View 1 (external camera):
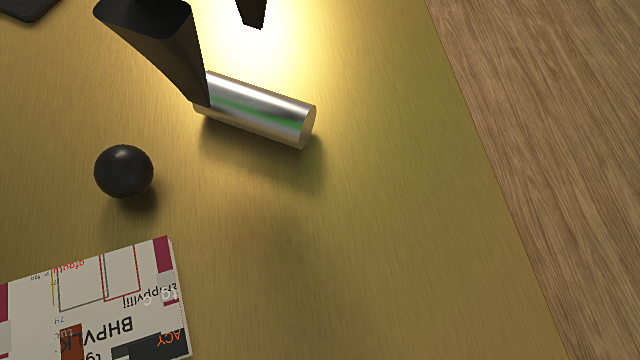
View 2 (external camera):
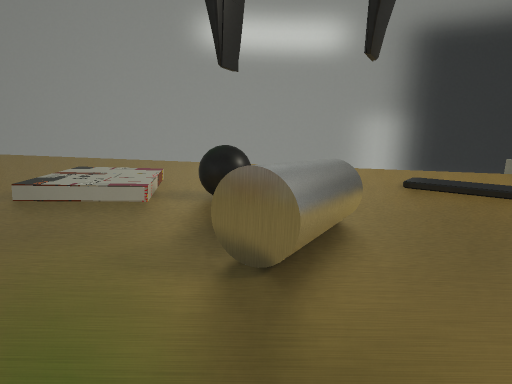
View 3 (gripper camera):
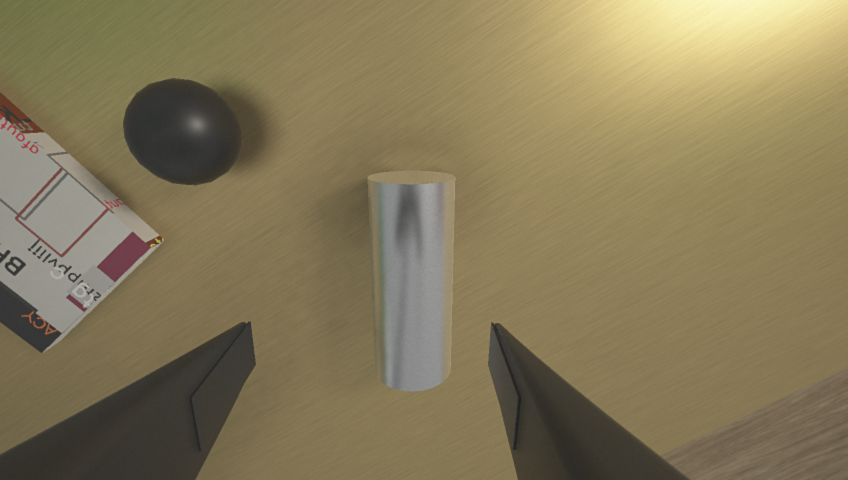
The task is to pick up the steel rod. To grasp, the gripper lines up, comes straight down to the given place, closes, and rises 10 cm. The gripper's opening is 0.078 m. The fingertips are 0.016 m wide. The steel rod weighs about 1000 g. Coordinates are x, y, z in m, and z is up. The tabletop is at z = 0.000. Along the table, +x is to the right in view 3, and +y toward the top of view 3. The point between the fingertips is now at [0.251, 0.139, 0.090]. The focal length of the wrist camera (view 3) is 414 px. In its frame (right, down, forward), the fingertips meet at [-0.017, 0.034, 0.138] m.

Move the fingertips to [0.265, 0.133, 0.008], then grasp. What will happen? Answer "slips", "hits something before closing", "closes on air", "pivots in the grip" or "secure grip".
secure grip
